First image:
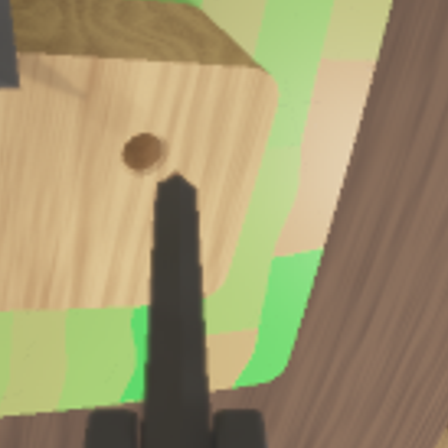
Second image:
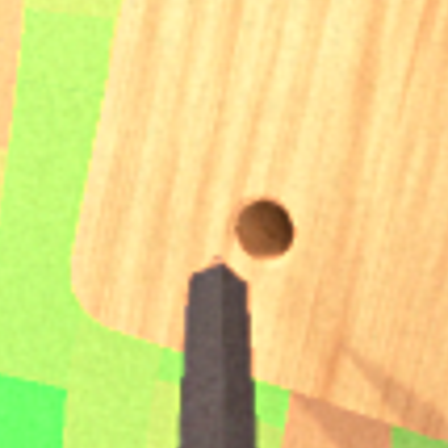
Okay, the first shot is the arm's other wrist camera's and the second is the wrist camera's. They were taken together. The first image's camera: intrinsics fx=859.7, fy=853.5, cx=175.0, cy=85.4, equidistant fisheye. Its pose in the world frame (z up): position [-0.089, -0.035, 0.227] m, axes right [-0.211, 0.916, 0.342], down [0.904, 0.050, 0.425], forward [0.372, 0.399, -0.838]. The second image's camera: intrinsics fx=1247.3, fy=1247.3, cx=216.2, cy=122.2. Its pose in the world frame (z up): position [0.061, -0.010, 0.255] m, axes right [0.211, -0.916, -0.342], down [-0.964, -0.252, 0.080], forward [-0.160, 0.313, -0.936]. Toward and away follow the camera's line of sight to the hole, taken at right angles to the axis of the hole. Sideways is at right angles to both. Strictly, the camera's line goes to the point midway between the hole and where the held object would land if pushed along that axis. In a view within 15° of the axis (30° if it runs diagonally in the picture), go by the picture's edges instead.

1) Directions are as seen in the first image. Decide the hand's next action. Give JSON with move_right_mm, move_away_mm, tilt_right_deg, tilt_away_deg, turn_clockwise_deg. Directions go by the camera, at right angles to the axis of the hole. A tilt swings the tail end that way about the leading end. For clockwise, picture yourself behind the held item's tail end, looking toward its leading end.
{"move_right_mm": -4.2, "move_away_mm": 0.5, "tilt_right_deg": 12, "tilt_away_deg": 19, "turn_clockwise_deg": 0}
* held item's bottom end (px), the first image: (175, 171)
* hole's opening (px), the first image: (143, 154)
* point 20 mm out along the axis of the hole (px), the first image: (170, 195)
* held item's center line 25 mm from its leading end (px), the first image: (175, 214)
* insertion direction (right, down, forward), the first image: [-0.34, -0.42, 0.84]
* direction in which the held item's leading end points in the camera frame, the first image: [0.00, -0.27, 0.96]
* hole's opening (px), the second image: (262, 231)
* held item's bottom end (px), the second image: (216, 258)
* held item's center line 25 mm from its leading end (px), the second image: (216, 322)
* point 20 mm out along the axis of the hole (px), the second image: (224, 251)
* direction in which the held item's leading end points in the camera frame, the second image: [0.00, -0.27, 0.96]
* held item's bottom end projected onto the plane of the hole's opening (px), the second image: (243, 243)
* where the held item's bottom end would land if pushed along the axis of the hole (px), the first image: (156, 144)
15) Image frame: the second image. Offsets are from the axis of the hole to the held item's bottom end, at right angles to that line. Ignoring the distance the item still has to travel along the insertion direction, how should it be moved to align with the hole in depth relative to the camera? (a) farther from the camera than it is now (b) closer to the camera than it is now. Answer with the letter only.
b
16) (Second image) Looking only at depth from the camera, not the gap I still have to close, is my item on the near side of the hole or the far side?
It's on the far side.
